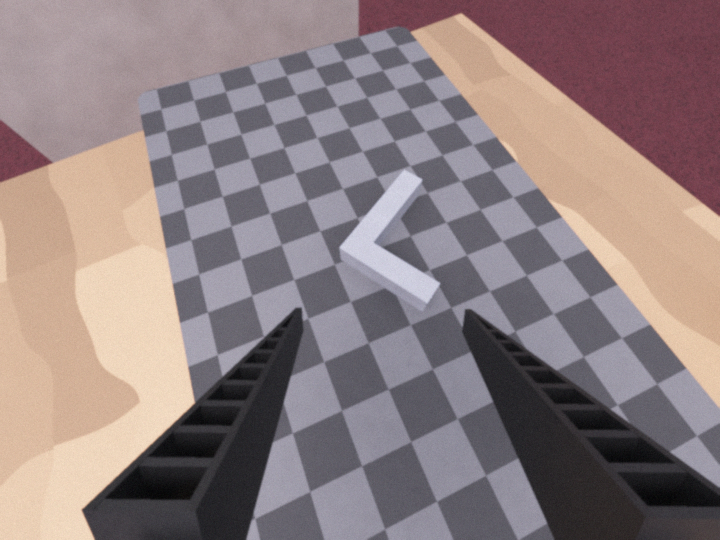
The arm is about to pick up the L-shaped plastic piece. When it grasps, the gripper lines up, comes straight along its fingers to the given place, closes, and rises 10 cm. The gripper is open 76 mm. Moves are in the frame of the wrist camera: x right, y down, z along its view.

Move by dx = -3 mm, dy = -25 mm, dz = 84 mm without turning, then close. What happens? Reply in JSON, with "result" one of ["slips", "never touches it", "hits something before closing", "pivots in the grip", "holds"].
{"result": "hits something before closing"}

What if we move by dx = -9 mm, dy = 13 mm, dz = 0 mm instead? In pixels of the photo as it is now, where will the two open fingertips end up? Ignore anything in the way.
(284, 347) and (445, 348)

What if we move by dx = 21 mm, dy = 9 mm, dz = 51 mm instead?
(349, 321) and (469, 322)
